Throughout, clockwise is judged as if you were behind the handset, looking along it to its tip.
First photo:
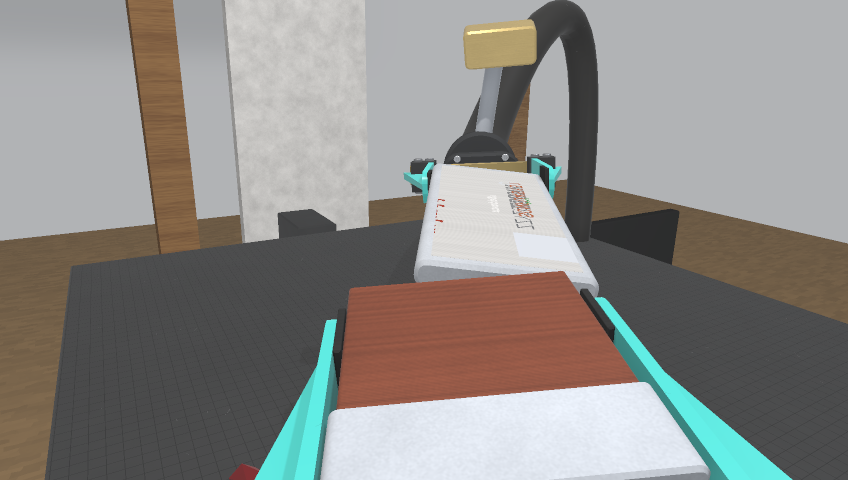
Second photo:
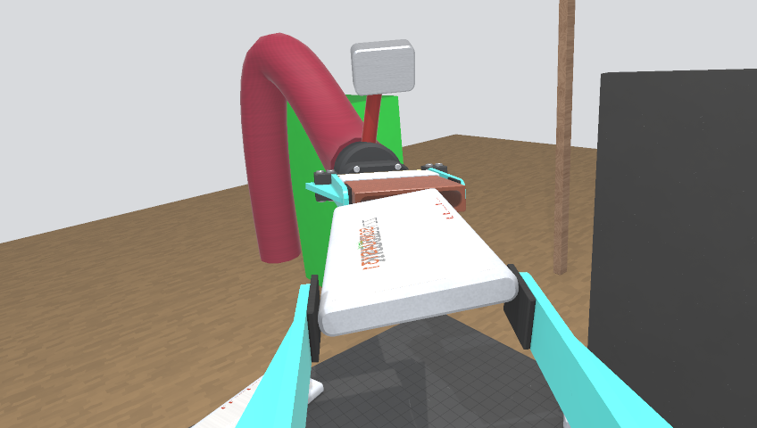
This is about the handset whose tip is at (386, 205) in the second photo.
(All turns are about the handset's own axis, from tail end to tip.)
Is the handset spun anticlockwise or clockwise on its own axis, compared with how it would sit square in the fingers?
Anticlockwise

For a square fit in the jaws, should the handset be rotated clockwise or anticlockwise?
Clockwise
